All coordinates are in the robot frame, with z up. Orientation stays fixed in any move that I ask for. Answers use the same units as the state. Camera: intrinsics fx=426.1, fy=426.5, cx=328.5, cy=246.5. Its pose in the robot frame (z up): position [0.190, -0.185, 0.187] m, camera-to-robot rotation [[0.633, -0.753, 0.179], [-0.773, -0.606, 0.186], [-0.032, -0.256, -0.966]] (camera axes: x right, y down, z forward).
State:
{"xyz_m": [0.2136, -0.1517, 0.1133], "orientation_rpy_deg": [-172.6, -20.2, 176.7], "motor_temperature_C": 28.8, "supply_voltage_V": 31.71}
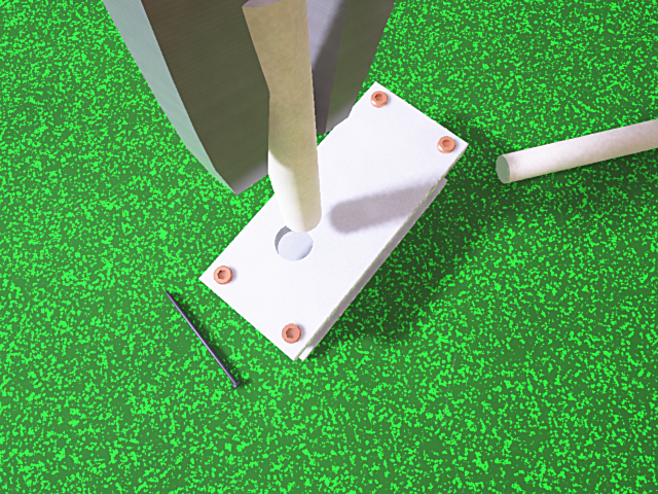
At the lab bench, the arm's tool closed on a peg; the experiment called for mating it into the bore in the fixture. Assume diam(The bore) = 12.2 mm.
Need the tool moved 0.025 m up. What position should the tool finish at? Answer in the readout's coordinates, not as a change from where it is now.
[0.2136, -0.1517, 0.1383]
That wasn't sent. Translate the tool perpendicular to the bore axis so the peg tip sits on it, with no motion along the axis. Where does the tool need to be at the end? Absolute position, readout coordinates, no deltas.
[0.2073, -0.1521, 0.1133]
